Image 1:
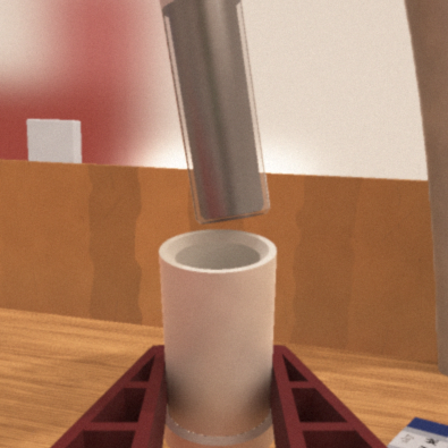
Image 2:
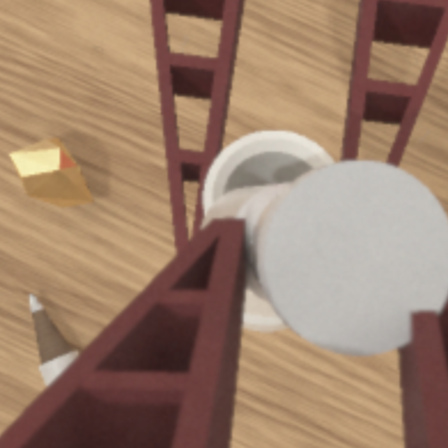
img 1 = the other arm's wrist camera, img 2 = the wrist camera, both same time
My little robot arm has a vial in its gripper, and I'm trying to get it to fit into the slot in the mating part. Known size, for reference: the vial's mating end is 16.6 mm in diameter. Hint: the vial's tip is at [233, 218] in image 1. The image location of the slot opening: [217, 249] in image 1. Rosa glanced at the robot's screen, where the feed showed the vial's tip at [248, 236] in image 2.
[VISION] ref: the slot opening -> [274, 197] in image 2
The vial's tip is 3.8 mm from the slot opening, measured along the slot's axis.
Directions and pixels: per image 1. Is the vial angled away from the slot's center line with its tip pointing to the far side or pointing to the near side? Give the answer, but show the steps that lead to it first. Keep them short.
If it were straight, the vial would be seen about 71° from end-on
It's seen about 88° from end-on
Its rear end leans 88 - 71 = 17° to the far side, so its tip points to the near side
Answer: Near side
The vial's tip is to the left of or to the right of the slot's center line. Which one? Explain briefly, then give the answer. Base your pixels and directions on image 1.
Tip at [233, 218], slot at [217, 249]
Gap along the axis ≈ 3.8 mm
Pushed straight in, it lands at [233, 234]
Its miss has a component of 15.7 px right
Scale that way ≈ 4.59 px/mm
Offset = 15.7 / 4.59 = 3.4 mm
Answer: Right
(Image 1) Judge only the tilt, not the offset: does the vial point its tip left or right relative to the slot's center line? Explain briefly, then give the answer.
Tip at [233, 218]
30 mm back along its center line: [211, 74]
If it were straight, that would be at [234, 71]
The difference has a component of 22.3 px left
At about 4.91 px/mm, that's 22.3 / 4.91 = 4.5 mm
Its rear end leans asin(4.5 / 30) = 9° that way, so its tip points right
Answer: Right
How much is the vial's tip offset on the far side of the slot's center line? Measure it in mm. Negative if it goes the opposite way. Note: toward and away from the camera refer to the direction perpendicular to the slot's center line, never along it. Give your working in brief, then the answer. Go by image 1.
Image 1: tip at [233, 218], slot at [217, 249]
Image 2: tip at [248, 236], slot at [274, 197]
Let g be the gap along the axis, d the offset away from image 1's camera, and s the offset to the right in image 1
s ≈ 3.4 mm
In image 1 it looks 6.7 mm out along the axis: 0.93 g + 0.36 d = 6.7
In image 2 it looks -7.2 mm out along the axis: 0.31 g - 0.95 d + 0.01 s = -7.2
Solving: g = 3.8 mm, d = 8.8 mm
Answer: 8.8
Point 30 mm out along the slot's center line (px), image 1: [216, 99]
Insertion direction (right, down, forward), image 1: [0.01, 0.87, 0.49]
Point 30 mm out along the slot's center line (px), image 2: [282, 137]
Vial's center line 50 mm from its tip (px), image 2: [298, 246]
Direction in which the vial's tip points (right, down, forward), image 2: [-0.16, -0.01, 0.99]
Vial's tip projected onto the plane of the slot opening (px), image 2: [248, 242]
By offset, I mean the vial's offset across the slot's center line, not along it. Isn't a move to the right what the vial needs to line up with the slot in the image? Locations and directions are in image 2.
Yes
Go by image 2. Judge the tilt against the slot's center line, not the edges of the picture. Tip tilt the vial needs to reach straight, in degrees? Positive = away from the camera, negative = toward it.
-17°
